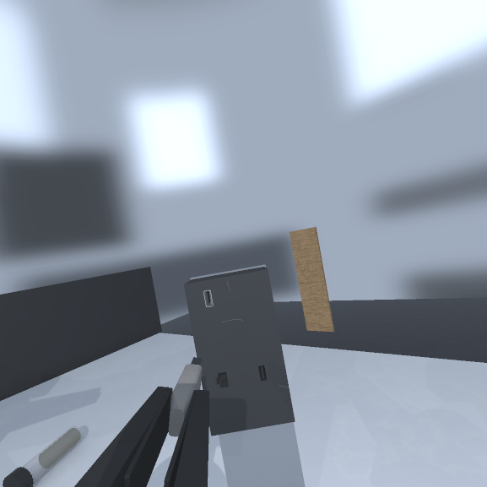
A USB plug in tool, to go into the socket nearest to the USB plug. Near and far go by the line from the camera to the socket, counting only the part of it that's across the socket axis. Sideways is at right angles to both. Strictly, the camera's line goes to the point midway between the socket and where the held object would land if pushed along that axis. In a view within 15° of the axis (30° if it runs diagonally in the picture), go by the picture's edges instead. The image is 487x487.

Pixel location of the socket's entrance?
[208, 298]
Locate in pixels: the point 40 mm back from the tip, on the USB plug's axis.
[178, 418]
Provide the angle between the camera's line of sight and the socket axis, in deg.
13 degrees
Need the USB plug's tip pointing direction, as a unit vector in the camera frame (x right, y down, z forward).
[0.01, -0.01, 1.00]
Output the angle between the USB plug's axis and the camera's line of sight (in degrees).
26 degrees
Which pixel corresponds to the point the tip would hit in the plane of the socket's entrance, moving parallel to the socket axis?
[213, 324]
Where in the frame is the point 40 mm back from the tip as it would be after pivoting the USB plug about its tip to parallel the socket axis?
[178, 418]
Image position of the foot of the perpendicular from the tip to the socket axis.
[188, 327]
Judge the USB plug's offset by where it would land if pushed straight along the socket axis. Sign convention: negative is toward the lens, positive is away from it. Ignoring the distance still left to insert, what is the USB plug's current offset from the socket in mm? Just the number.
17.4
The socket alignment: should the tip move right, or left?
left
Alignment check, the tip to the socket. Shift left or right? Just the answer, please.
left
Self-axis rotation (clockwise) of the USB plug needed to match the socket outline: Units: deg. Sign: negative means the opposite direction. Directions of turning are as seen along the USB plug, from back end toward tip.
-15
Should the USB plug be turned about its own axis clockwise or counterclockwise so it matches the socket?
counterclockwise
